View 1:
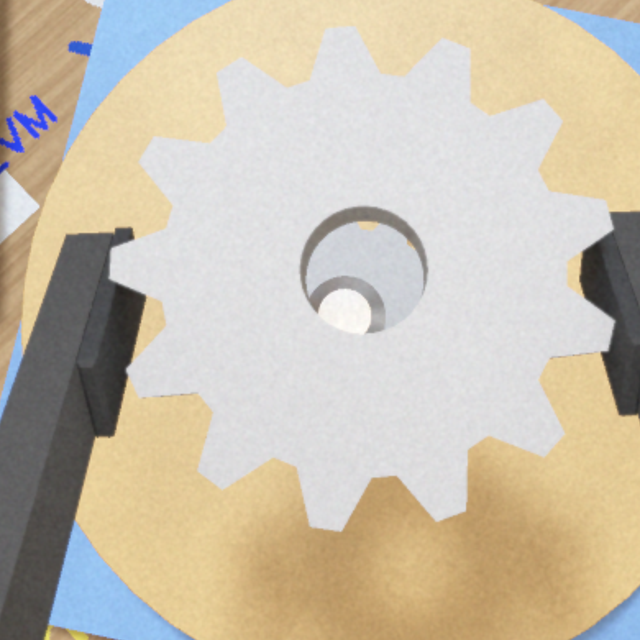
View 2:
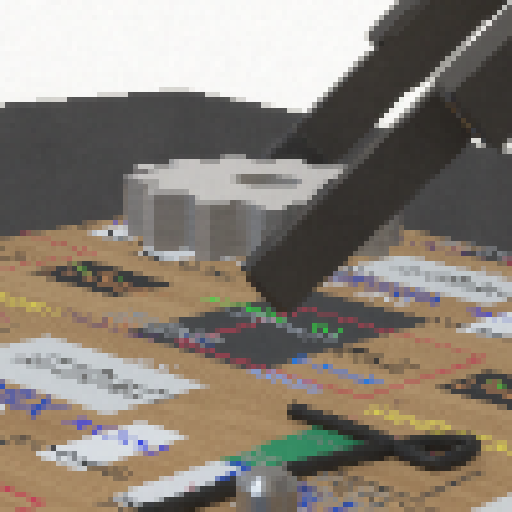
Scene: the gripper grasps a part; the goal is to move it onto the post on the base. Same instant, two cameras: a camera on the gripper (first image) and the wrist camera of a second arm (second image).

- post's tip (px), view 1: (344, 315)
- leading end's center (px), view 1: (364, 279)
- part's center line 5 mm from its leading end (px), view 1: (364, 273)
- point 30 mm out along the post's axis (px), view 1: (336, 296)
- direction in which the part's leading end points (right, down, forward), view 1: [0.00, 0.16, 0.99]
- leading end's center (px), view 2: (266, 234)
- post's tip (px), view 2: (267, 472)
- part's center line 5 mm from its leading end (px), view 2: (266, 204)
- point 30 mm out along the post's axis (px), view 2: (270, 301)
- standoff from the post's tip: 0.0403 m
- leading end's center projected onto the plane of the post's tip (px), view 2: (262, 465)
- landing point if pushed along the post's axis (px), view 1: (368, 310)

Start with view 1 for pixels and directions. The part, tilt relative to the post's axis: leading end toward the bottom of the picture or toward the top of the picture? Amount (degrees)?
0 degrees

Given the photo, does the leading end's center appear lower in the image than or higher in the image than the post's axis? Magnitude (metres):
0.0007 m higher

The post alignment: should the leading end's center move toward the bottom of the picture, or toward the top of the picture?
down

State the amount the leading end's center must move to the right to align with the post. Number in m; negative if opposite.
-0.0032
